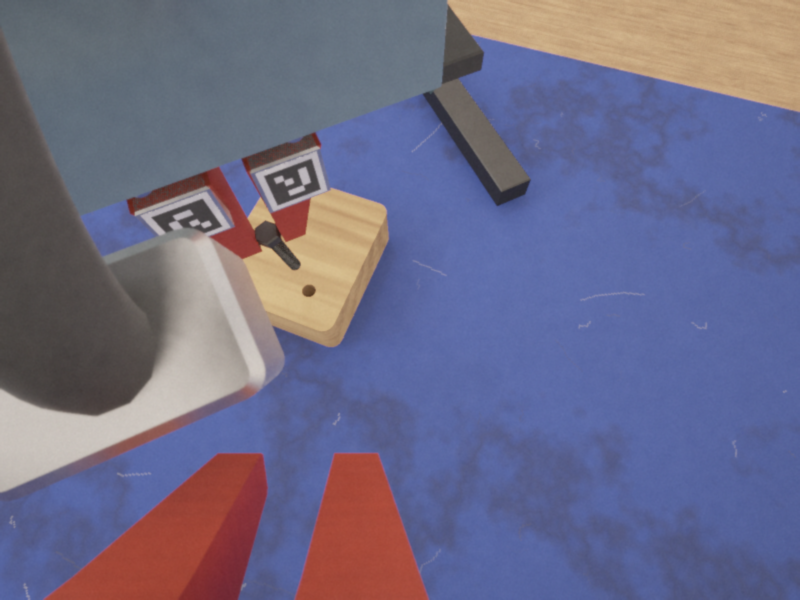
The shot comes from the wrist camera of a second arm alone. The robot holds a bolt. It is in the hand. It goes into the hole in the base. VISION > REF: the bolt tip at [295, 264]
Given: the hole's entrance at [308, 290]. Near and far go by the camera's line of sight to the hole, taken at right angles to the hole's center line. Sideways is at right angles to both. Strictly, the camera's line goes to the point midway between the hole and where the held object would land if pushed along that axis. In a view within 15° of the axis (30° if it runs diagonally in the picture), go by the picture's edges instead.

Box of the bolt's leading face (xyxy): [289, 259, 301, 270]
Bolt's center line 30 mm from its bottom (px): [268, 235]
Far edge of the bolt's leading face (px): [292, 260]
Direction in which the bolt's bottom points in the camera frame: [0.07, 0.25, 0.96]
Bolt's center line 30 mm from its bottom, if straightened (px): [274, 223]
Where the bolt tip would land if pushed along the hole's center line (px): [303, 281]
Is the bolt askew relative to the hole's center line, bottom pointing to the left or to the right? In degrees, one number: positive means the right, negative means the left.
6
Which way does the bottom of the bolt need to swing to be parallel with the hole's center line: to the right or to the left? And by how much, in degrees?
Left, 6°
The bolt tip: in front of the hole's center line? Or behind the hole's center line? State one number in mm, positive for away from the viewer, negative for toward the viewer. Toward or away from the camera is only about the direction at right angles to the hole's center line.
5.2
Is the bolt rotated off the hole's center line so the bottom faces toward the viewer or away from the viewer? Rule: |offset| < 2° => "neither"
Away
